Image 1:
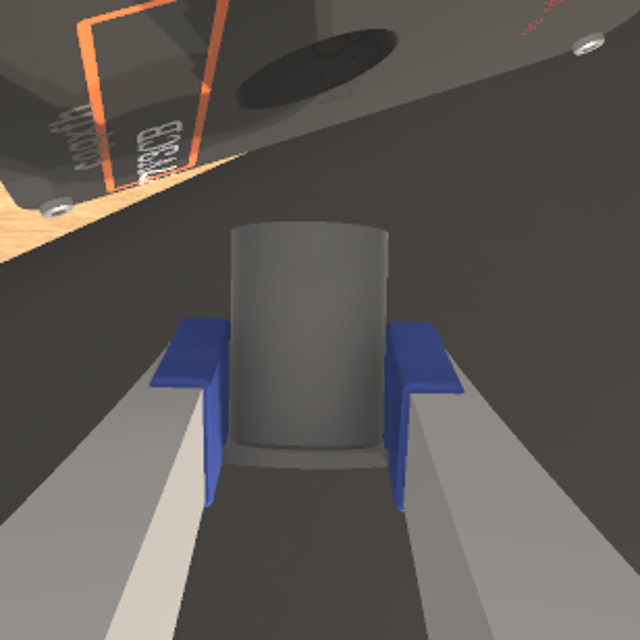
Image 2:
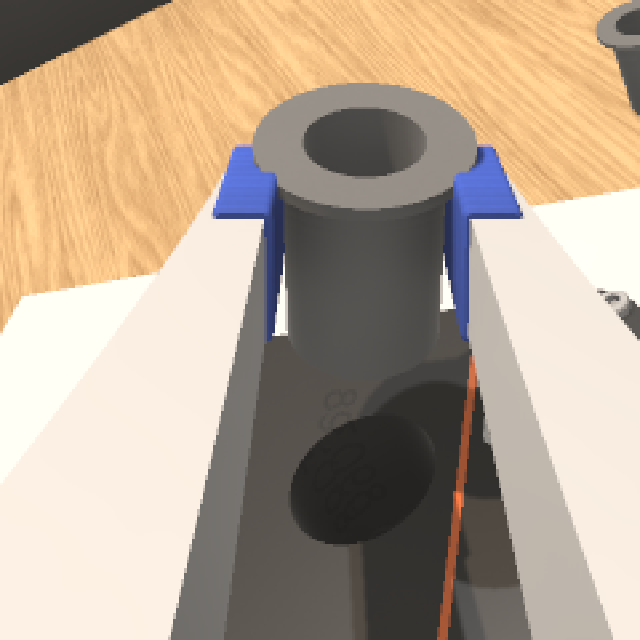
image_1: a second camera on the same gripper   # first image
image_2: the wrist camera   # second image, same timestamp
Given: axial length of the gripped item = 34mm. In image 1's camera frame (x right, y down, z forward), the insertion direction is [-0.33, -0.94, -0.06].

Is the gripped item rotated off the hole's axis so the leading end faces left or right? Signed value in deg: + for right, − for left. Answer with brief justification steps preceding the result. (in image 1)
Leading end at [310, 233]
30 mm back along its center line: [305, 431]
If it were straight, that would be at [375, 420]
The difference has a component of 68.6 px left
At about 6.54 px/mm, that's 68.6 / 6.54 = 10.5 mm
Its back end leans asin(10.5 / 30) = 20° that way, so its leading end points right
Final answer: 20
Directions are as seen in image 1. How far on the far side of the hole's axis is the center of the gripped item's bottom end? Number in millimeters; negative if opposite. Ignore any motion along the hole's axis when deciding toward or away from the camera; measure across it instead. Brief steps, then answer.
Image 1: leading end at [310, 233], hole at [315, 71]
Image 2: leading end at [363, 324], hole at [361, 476]
Let g be the gap along the axis, d the offset away from image 1's camera, and s the offset to the right in image 1
s ≈ -8.3 mm
In image 1 it looks 21.3 mm out along the axis: 0.96 g + 0.27 d + 0.01 s = 21.3
In image 2 it looks 18.9 mm out along the axis: 0.72 g + 0.67 d + 0.19 s = 18.9
Solving: g = 19.6 mm, d = 9.5 mm
Final answer: 9.5
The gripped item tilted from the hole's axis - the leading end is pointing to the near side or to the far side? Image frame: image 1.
Far side
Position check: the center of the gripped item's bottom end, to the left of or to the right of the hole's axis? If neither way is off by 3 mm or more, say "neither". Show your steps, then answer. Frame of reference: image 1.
Leading end at [310, 233], hole at [315, 71]
Gap along the axis ≈ 19.4 mm
Pushed straight in, it lands at [267, 110]
Its miss has a component of 58.4 px left
Scale that way ≈ 7.01 px/mm
Offset = 58.4 / 7.01 = 8.3 mm
Final answer: Left
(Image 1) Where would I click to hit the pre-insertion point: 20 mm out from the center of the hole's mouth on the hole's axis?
[363, 210]
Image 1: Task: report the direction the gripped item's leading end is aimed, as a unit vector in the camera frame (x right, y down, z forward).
[0.02, -1.00, -0.05]
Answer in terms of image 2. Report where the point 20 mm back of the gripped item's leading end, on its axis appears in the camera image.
[364, 219]
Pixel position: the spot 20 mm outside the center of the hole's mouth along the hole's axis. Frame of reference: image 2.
[314, 384]
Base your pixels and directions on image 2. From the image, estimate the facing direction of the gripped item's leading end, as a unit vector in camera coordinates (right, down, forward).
[0.00, 0.89, 0.46]
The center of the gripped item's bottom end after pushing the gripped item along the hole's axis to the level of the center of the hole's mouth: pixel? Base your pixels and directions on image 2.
[404, 411]
